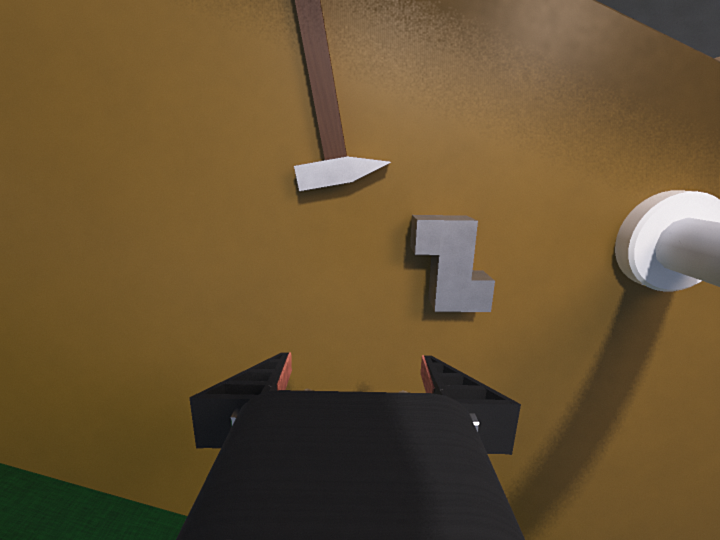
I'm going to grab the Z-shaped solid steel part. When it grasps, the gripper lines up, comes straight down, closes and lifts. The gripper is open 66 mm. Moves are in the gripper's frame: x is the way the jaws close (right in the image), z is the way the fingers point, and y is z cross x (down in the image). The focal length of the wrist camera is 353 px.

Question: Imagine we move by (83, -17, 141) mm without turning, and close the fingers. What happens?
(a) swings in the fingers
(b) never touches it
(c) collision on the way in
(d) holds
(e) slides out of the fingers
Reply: d

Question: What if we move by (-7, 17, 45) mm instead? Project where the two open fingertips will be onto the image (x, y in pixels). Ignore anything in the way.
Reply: (295, 347) and (397, 349)

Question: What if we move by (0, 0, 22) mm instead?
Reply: (298, 341) and (414, 343)

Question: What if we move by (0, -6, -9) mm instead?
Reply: (287, 361) and (425, 364)

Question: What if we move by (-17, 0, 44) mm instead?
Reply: (277, 323) and (382, 326)

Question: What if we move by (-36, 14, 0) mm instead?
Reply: (223, 384) and (349, 386)

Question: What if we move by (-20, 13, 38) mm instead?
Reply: (271, 347) and (376, 349)

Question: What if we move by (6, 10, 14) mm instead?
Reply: (307, 363) and (426, 365)

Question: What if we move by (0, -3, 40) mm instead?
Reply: (303, 322) and (410, 325)
